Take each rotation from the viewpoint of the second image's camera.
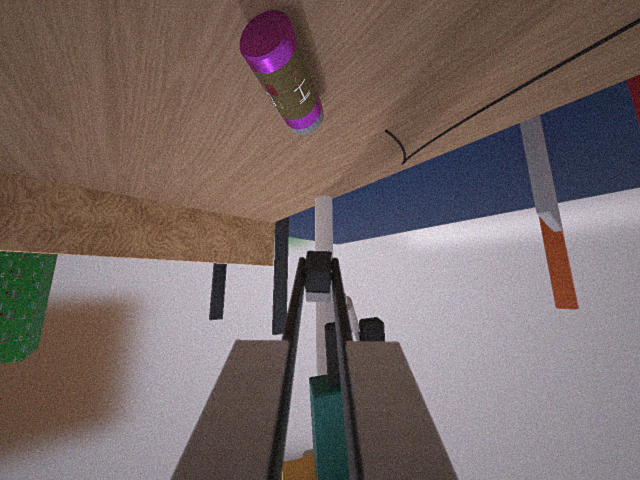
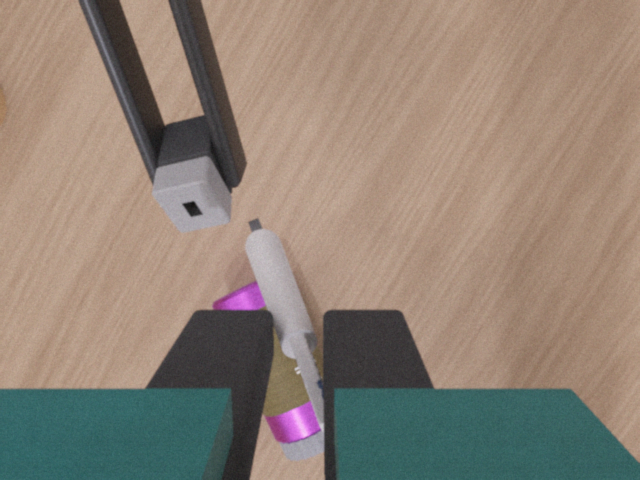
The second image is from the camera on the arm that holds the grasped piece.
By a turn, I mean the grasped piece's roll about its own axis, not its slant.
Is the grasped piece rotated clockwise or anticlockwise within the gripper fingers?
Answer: anticlockwise
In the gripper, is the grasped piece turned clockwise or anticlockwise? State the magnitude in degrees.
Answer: anticlockwise, 11 deg
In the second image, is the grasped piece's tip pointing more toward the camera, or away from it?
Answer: away
